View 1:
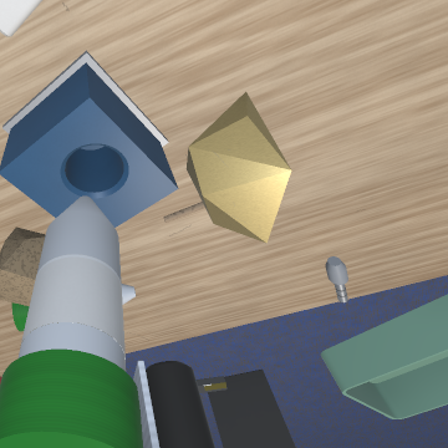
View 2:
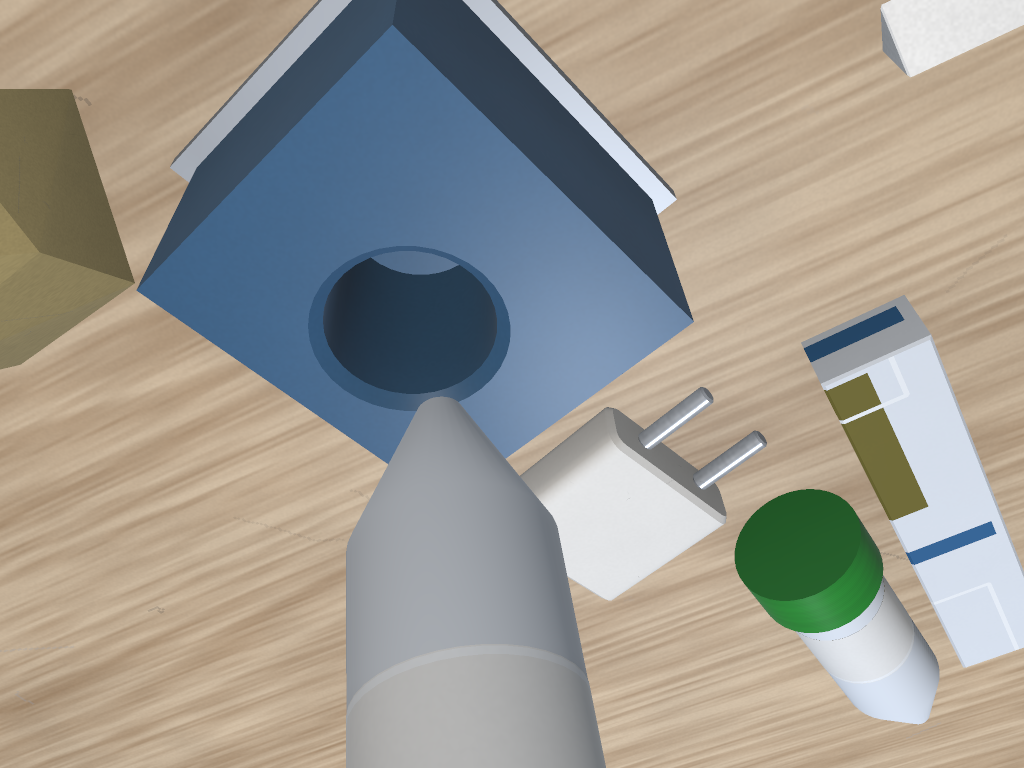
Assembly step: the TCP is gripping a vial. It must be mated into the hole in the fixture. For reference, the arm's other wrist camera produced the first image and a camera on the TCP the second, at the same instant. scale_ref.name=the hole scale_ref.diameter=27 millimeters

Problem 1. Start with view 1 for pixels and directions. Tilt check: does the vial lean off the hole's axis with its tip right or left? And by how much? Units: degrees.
right, 4 deg
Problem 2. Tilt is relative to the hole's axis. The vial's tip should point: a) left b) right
a
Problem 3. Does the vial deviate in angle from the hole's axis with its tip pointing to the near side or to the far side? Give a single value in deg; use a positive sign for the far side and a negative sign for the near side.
7
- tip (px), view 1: [85, 202]
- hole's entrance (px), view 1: [94, 172]
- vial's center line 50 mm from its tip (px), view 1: [76, 305]
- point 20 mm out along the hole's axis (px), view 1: [97, 202]
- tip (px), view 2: [439, 413]
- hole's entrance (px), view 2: [410, 333]
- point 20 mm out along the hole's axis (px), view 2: [404, 417]
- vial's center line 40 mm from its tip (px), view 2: [467, 679]
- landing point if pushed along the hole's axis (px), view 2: [441, 330]
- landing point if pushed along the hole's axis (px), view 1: [83, 173]
